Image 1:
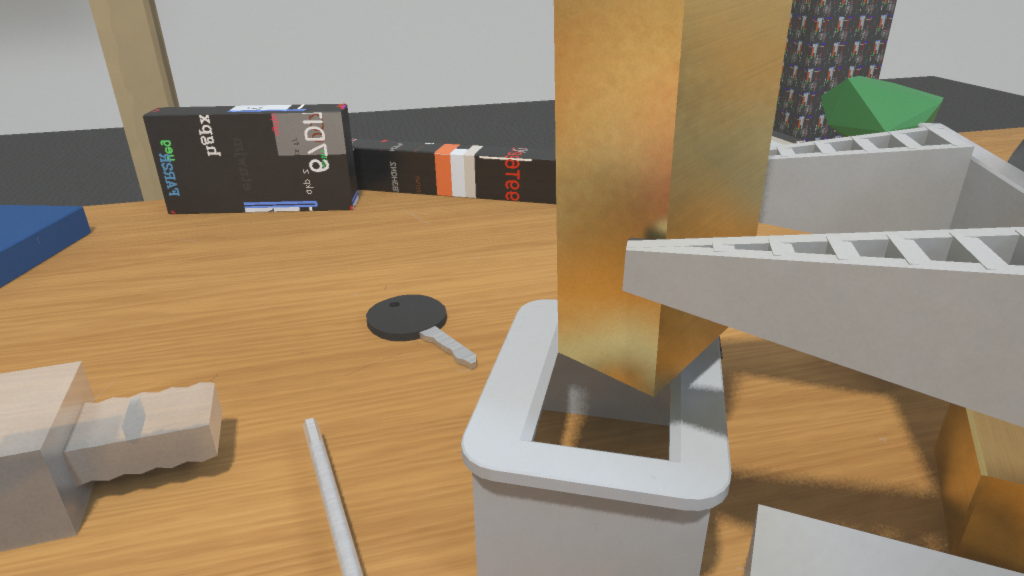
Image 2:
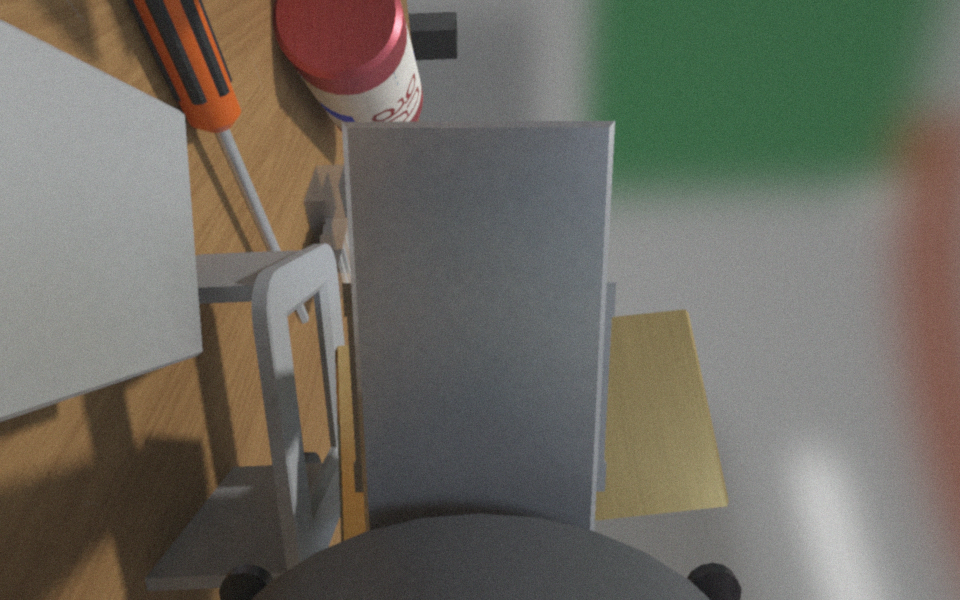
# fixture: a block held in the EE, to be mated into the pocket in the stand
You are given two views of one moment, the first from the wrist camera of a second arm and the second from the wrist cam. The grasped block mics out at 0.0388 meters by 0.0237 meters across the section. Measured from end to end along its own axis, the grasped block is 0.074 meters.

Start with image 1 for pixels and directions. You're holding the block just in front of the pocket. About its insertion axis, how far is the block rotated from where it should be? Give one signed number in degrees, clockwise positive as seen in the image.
+30°
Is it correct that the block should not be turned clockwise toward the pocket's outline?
Yes
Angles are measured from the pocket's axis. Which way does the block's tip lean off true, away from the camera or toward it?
Away
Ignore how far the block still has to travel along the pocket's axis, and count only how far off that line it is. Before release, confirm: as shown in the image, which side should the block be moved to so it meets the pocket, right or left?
Left
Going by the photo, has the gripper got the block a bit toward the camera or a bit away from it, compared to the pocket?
A bit away from the camera, 8.7 mm.
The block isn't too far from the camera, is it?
Yes, it is.
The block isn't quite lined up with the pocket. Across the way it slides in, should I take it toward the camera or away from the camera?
toward
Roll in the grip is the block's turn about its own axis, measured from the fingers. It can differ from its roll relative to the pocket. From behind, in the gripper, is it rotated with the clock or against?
with
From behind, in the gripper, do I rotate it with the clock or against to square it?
against
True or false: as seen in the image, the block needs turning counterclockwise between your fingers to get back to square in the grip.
True
